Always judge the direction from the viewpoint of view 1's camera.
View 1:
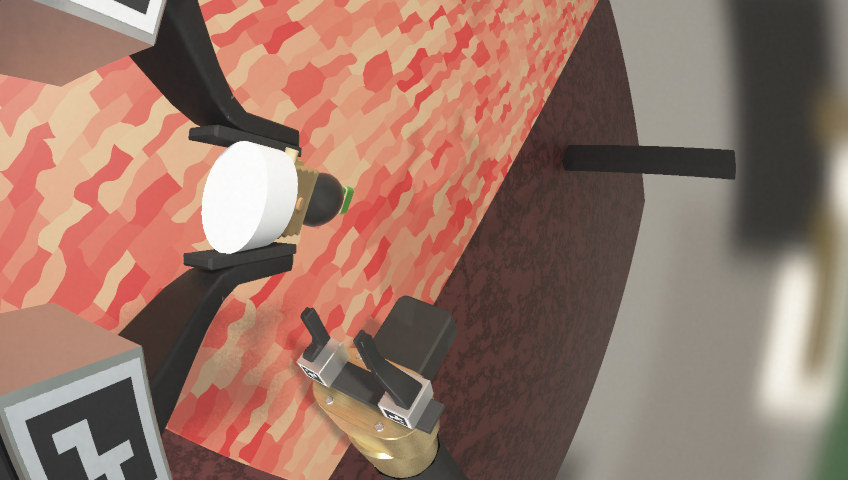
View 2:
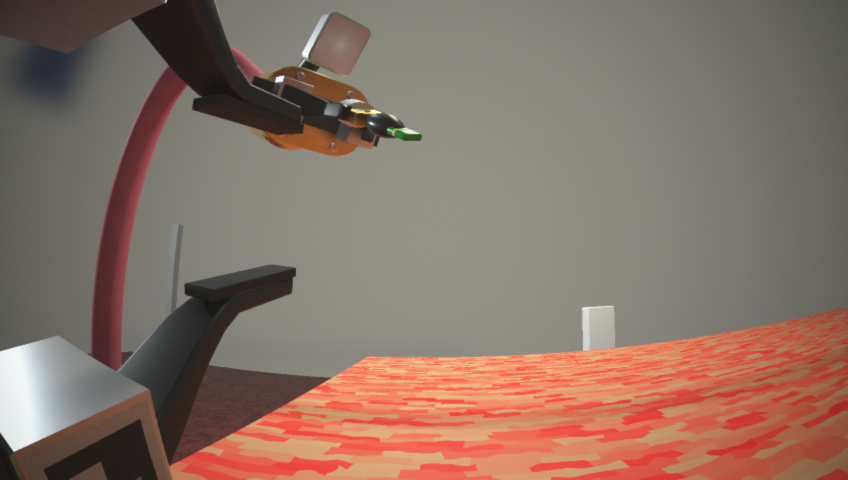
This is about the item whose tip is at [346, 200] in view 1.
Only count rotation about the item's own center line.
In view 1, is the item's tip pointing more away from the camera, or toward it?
away

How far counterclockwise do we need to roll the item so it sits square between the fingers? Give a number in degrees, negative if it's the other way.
17
